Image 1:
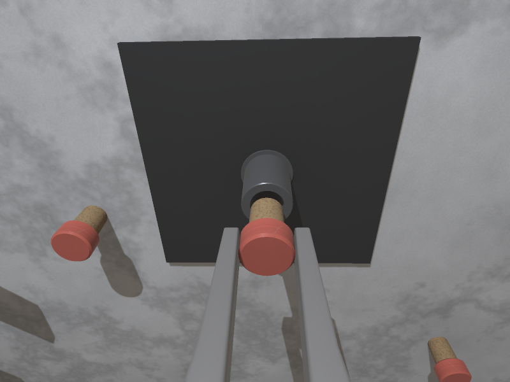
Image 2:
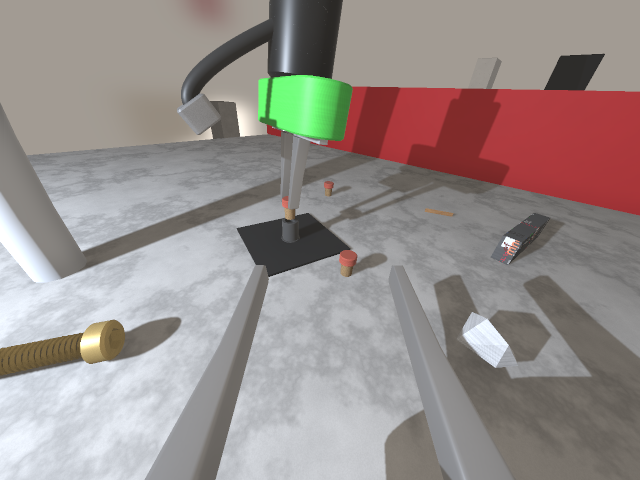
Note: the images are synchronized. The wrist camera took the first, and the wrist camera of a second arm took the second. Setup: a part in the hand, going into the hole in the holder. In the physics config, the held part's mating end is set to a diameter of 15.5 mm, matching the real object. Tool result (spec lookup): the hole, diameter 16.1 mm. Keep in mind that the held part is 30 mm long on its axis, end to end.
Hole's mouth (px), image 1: (267,205)
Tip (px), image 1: (266,211)
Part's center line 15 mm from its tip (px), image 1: (266,232)
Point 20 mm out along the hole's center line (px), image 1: (267,232)
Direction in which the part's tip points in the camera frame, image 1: [0.03, -0.52, 0.85]
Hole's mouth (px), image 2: (290,220)
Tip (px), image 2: (290,217)
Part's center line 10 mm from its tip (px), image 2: (290,211)
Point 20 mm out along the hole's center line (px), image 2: (289,207)
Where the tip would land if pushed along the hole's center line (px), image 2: (290,220)
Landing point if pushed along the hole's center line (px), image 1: (266,205)
